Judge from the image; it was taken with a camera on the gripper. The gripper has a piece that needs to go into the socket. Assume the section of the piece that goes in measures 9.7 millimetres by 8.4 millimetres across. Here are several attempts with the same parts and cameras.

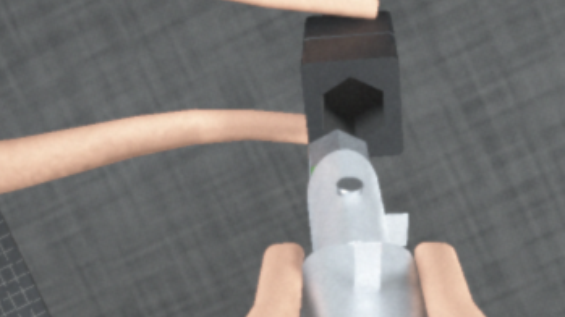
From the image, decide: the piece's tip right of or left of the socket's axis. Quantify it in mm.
3 mm left

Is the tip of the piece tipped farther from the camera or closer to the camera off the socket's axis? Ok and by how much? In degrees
8 degrees closer

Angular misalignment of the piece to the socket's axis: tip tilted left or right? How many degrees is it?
5 degrees left

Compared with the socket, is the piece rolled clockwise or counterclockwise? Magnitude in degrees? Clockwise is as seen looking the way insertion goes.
4 degrees clockwise
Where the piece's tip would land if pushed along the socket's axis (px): [336, 134]
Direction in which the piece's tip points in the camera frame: [-0.10, -0.60, 0.79]

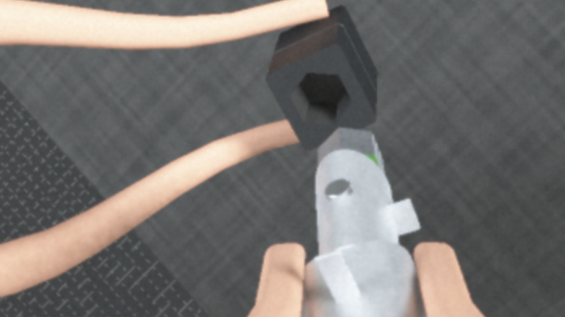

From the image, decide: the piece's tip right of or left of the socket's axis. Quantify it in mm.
6 mm right

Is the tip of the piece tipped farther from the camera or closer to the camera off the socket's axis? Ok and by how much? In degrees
9 degrees closer

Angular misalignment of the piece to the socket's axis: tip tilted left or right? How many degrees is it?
7 degrees left

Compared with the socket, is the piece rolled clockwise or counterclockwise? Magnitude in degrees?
6 degrees clockwise
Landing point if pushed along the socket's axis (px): [356, 77]
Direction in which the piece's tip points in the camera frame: [-0.06, -0.62, 0.78]
